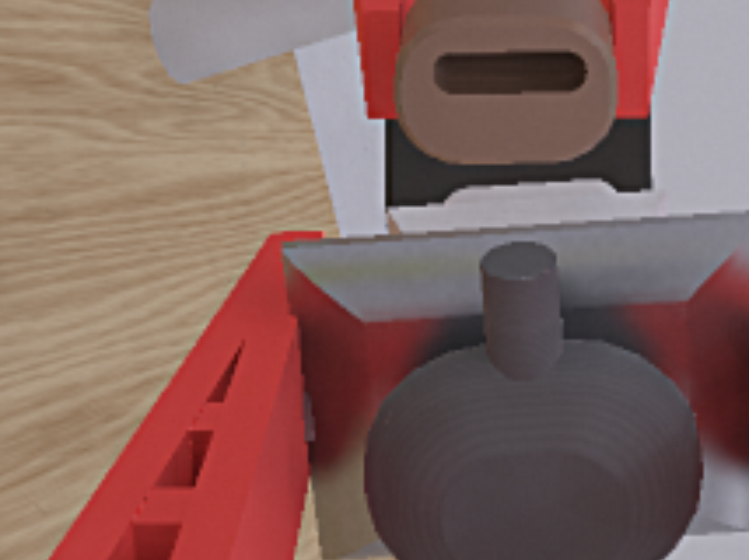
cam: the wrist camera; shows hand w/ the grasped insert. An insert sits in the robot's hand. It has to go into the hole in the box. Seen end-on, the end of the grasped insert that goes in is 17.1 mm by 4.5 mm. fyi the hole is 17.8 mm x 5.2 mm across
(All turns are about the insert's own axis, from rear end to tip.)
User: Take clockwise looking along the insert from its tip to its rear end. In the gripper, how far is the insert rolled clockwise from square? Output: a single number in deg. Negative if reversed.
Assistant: 3
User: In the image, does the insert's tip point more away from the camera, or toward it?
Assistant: away
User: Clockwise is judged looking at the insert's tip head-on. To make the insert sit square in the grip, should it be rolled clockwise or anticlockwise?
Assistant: anticlockwise
